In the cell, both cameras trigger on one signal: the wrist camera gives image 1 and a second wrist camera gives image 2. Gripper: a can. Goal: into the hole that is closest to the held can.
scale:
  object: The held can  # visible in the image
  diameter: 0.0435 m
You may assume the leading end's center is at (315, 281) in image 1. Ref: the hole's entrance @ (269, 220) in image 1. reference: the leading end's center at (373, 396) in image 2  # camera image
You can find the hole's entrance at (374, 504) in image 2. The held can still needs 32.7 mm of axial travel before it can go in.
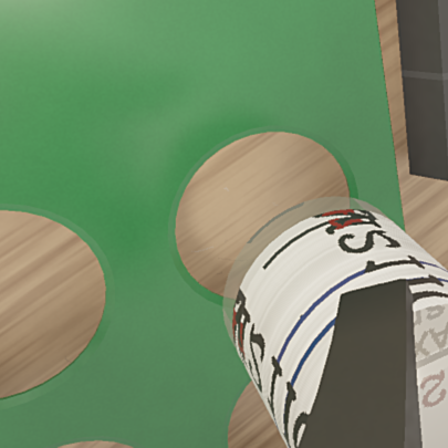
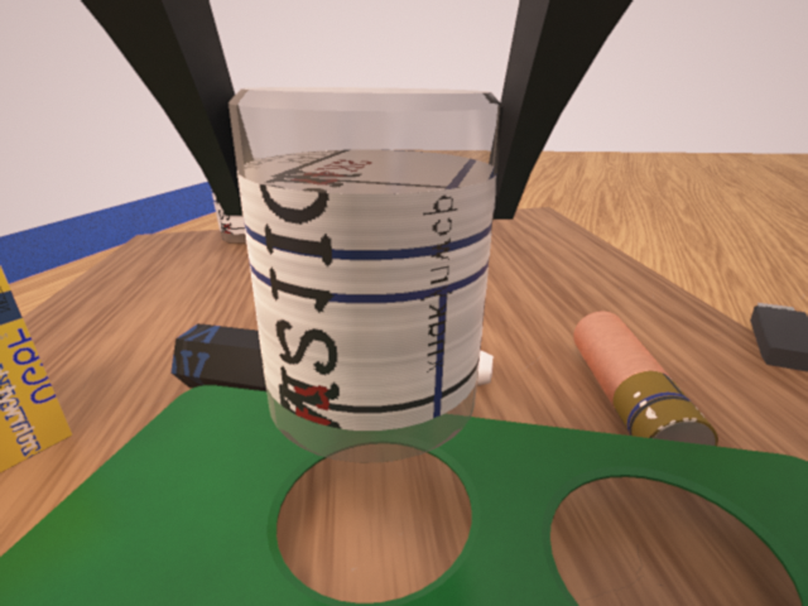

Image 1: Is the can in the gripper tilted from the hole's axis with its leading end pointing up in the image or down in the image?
Up
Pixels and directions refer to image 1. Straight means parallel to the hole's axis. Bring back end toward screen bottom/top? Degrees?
Toward screen top, 3.0°
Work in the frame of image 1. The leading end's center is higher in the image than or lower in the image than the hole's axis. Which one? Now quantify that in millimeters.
Lower, 2 mm
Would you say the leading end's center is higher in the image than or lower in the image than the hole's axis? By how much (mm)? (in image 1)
Lower, 2 mm
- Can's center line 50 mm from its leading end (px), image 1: (425, 420)
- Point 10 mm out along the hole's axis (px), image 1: (281, 234)
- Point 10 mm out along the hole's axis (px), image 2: (371, 474)
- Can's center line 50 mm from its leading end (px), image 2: (369, 157)
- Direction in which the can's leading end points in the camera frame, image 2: [-0.01, 0.90, 0.43]
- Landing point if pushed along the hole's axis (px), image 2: (382, 506)
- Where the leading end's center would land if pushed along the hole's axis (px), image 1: (270, 227)
